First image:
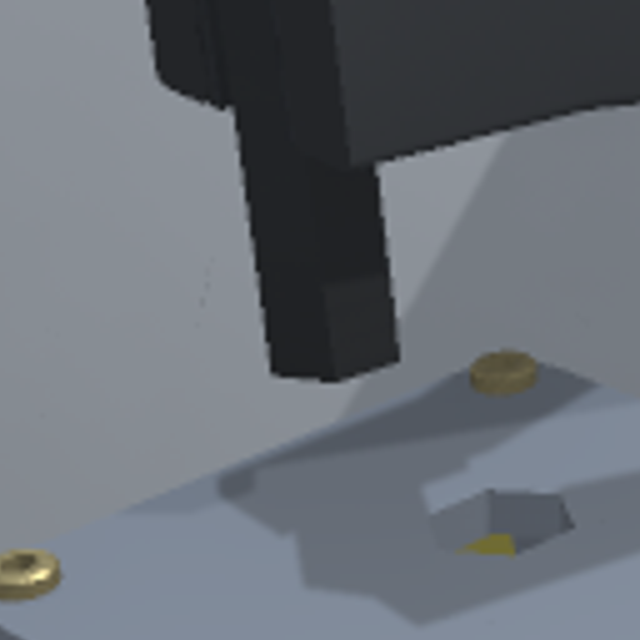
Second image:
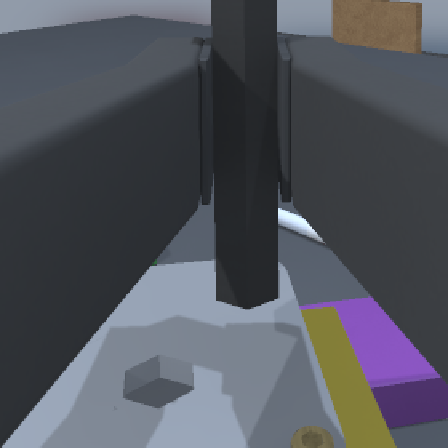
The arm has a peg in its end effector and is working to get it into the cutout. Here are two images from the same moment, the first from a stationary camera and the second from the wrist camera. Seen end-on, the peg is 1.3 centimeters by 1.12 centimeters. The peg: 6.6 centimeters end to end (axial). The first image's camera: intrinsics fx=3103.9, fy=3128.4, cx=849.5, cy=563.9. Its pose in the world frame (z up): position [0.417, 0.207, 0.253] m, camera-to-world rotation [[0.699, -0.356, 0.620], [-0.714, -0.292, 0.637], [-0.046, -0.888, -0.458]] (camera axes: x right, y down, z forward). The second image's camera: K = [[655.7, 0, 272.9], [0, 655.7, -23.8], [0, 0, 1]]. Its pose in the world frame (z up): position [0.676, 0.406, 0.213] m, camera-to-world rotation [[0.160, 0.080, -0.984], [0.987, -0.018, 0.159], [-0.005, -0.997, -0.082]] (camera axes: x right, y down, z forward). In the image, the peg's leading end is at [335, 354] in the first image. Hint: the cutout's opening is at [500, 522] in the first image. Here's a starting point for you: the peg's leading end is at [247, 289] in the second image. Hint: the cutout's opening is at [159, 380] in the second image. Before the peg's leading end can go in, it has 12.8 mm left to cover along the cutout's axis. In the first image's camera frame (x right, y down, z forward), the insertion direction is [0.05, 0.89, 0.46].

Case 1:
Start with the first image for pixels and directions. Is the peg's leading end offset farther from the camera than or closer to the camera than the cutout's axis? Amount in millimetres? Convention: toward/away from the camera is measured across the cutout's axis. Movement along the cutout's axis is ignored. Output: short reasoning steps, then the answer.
The first image: lower end at [335, 354], cutout at [500, 522]
The second image: lower end at [247, 289], cutout at [159, 380]
Let g be the gap along the axis, d the offset away from the first image's camera, and s the offset to the right in the first image
s ≈ -12.6 mm
In the first image it looks 16.2 mm out along the axis: 0.9 g + 0.44 d + 0.01 s = 16.2
In the second image it looks 16.3 mm across the axis (right is positive): 0.8 d - 0.6 s = 16.3
Solving: g = 12.8 mm, d = 10.9 mm
Final answer: farther, 10.9 mm

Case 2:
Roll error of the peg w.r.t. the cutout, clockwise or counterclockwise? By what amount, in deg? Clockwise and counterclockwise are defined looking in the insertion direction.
clockwise, 7 deg

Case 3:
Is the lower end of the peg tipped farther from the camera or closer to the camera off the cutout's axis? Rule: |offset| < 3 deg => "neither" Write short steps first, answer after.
Lower end at [335, 354]
10 mm back along its center line: [321, 247]
If it were straight, that would be at [321, 247]
The difference has a component of 0.2 px closer to the camera
At about 4.14 px/mm, that's 0.2 / 4.14 = 0.0 mm
Its tail end leans asin(0.0 / 10) = 0° that way
Final answer: neither
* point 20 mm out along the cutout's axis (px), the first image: [477, 309]
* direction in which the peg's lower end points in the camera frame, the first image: [0.05, 0.89, 0.46]
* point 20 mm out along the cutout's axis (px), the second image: [156, 270]
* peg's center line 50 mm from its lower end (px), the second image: [244, 18]
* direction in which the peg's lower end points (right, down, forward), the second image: [0.01, 1.00, 0.08]
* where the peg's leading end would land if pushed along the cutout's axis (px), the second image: [248, 355]
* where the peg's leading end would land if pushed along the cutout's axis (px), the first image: [352, 485]
